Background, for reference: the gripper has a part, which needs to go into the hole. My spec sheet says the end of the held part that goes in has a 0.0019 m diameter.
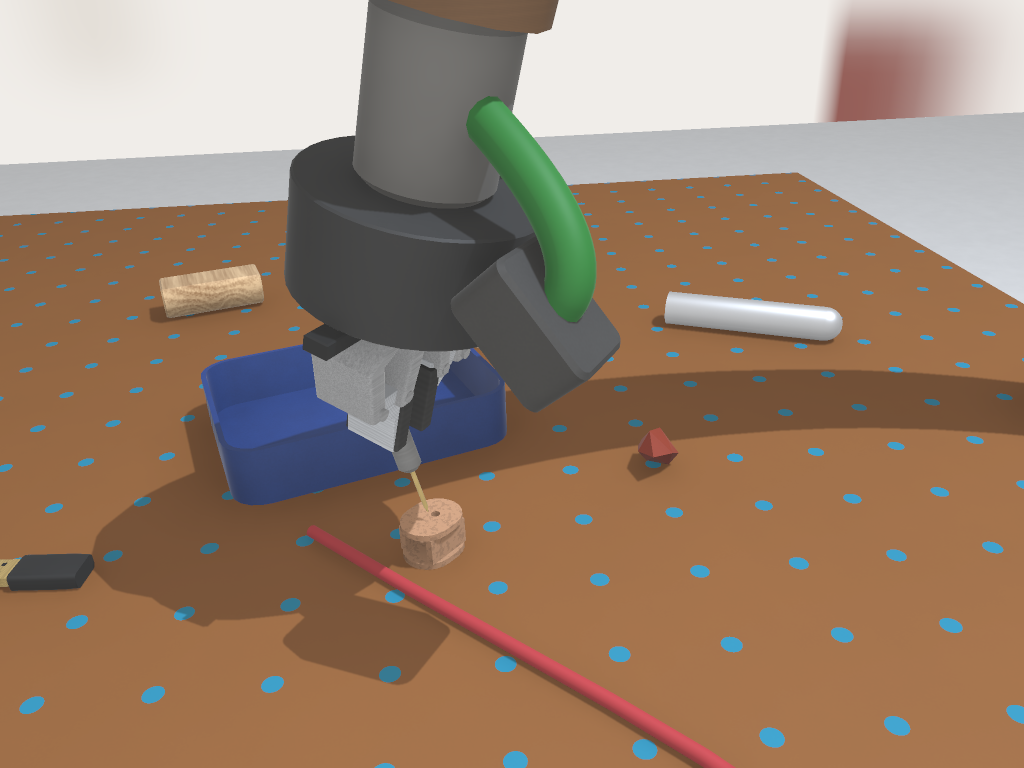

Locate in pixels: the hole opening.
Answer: (435, 513)
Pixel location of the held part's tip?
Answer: (428, 512)
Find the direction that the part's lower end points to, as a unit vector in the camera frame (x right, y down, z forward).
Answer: [0.29, 0.89, 0.35]
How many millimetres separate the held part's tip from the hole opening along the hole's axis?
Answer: 3.9 mm
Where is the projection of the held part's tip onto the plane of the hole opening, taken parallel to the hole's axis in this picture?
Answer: (428, 520)
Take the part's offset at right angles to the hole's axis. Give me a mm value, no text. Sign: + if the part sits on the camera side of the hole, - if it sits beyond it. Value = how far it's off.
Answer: 3.8
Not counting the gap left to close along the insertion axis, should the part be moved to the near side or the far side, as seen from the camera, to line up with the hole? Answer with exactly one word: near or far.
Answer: far
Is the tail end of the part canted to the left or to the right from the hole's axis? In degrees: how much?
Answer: left, 14°
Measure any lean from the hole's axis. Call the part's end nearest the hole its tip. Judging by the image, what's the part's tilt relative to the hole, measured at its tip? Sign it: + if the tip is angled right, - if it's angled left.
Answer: 14°
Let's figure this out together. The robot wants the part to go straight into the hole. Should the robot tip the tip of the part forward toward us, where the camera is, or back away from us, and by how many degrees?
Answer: Back away from us, 7 degrees.
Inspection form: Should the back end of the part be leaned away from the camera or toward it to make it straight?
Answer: The back end should be leaned 7° toward the camera.
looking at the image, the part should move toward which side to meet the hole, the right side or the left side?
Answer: the right side
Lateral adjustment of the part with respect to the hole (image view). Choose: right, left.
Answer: Right
